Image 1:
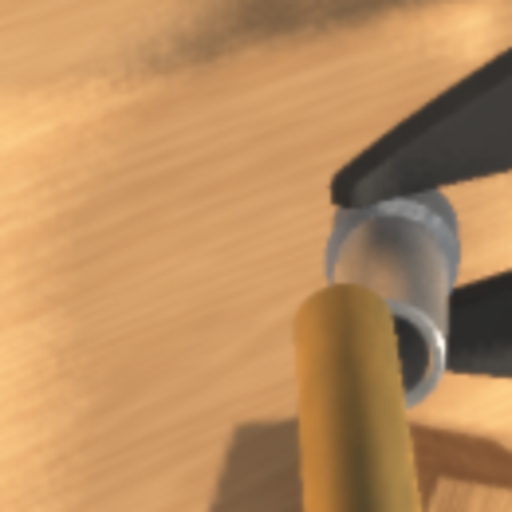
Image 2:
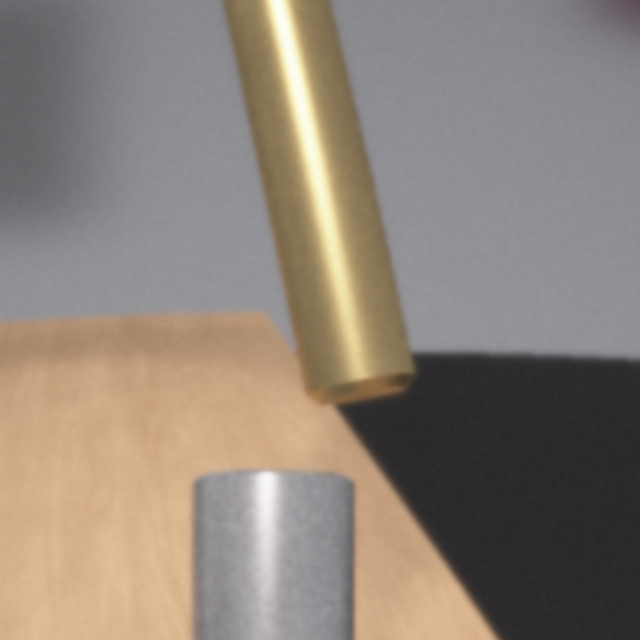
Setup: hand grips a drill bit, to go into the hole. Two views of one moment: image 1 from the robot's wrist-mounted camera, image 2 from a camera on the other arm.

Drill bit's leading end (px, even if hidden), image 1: (342, 319)
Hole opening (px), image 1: (381, 359)
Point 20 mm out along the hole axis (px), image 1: (372, 447)
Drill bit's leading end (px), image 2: (362, 396)
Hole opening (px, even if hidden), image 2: (272, 479)
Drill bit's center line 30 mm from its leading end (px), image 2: (290, 63)
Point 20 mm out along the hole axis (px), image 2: (273, 236)
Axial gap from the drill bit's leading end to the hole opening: 7 mm
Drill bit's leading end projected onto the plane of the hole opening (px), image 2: (363, 484)
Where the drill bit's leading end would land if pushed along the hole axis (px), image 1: (347, 292)
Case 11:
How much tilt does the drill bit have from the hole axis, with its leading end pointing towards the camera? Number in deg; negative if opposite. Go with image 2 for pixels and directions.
-7
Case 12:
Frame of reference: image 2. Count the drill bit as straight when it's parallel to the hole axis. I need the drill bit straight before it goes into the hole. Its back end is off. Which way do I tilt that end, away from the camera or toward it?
Away from the camera.
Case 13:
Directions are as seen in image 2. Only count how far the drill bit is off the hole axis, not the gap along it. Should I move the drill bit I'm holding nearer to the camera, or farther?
I should move it nearer.
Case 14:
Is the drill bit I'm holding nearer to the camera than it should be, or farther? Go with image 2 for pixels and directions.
It's farther than it should be.
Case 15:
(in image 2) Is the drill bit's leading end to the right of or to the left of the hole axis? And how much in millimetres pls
Right, 7 mm
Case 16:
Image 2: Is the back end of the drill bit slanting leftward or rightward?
It slants leftward.
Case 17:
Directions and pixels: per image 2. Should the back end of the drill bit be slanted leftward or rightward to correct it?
It should be slanted rightward.
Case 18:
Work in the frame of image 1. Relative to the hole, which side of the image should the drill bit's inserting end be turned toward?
Right
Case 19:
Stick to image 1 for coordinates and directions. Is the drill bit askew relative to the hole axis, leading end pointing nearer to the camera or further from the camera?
Nearer
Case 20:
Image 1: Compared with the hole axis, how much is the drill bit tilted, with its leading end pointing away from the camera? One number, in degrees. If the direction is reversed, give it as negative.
-10
